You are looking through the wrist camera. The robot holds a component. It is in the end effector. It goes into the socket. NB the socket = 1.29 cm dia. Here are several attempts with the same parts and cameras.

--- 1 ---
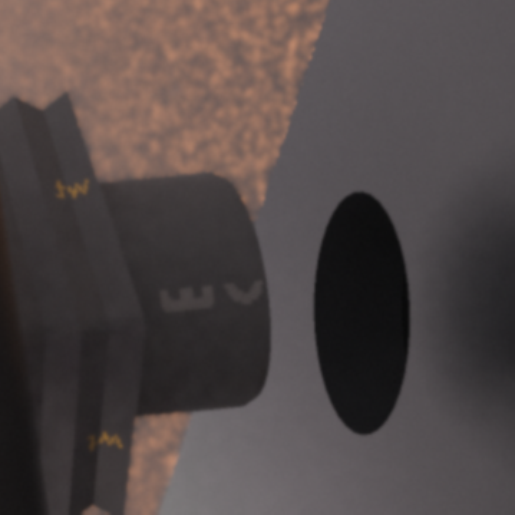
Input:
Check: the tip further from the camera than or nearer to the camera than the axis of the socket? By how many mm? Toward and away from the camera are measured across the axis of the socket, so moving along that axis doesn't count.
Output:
nearer, 2 mm
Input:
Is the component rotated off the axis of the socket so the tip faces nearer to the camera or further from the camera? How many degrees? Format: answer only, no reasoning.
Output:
nearer, 2°
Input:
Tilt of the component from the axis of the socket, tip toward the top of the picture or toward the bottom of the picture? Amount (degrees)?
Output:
up, 8°
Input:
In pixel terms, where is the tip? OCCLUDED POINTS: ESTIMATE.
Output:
x=233, y=286
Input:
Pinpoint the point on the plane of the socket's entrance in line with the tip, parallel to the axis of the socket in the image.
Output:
x=369, y=291

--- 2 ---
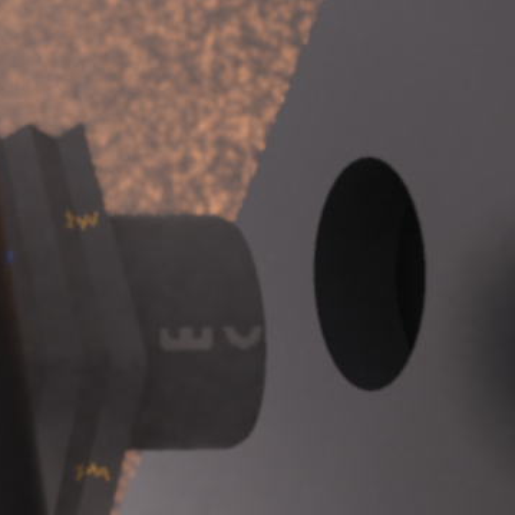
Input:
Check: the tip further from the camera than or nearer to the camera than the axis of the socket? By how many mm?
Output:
nearer, 2 mm
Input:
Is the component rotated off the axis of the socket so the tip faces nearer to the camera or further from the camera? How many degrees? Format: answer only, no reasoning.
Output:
nearer, 4°
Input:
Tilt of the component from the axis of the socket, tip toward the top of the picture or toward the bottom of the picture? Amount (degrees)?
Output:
up, 3°
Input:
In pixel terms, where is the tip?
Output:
x=228, y=329
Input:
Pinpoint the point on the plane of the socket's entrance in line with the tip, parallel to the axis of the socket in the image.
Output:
x=387, y=335

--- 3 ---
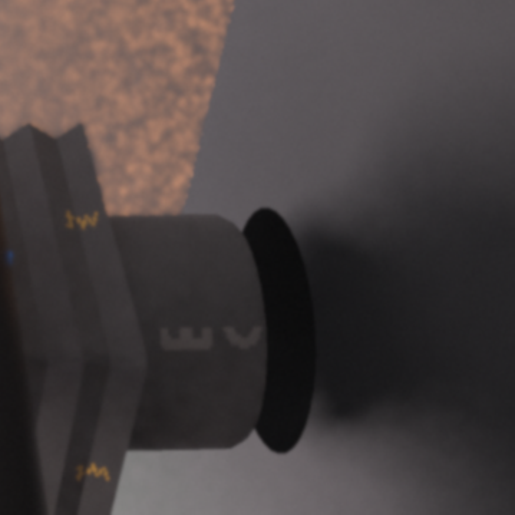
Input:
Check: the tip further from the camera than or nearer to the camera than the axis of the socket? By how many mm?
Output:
0 mm
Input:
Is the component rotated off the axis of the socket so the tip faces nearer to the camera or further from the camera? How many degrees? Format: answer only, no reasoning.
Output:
0°
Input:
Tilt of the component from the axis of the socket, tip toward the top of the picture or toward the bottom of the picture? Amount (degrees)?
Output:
0°
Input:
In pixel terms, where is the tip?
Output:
x=228, y=329
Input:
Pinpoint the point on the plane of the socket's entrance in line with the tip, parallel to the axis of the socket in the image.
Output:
x=269, y=329

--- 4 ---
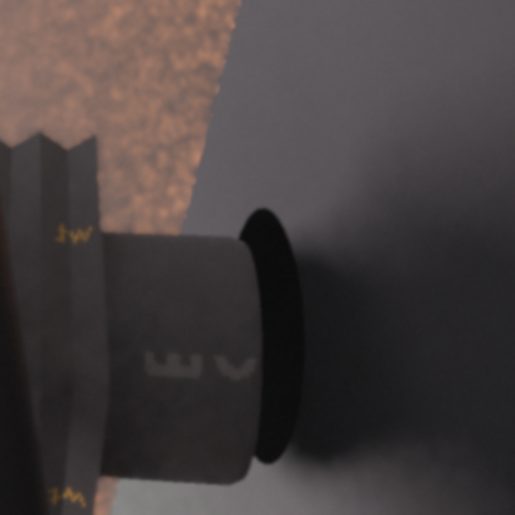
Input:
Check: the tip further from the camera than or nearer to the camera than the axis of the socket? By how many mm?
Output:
nearer, 1 mm
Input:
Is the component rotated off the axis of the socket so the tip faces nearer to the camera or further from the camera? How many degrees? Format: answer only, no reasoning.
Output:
nearer, 7°
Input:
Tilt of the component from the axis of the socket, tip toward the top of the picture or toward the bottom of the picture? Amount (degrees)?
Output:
down, 1°
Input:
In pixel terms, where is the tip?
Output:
x=240, y=359
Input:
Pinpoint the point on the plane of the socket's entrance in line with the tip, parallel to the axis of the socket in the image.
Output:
x=268, y=360

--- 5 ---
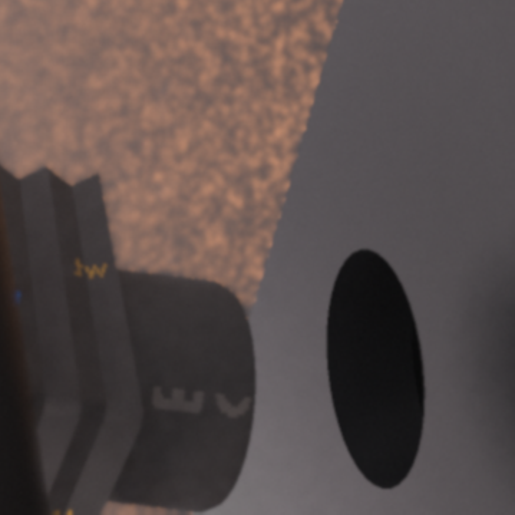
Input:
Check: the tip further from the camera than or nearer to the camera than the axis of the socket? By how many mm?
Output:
nearer, 1 mm
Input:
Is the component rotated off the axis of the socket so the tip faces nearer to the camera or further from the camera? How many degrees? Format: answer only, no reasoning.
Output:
further, 4°
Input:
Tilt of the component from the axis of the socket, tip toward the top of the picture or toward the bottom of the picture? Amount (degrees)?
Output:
down, 8°
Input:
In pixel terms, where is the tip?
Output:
x=213, y=395
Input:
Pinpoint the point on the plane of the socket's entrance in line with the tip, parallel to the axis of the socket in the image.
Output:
x=381, y=391

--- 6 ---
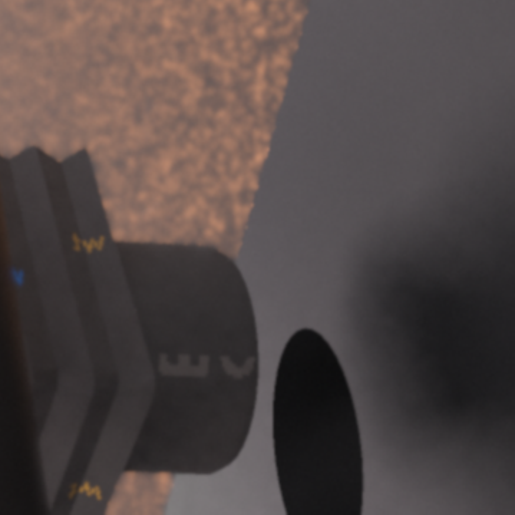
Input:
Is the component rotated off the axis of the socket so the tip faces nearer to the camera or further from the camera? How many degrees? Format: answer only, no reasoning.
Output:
further, 5°
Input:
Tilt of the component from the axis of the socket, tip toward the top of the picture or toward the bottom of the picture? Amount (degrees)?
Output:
down, 3°
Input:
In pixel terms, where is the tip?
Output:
x=213, y=358
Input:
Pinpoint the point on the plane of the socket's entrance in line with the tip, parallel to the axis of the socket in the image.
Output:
x=308, y=356
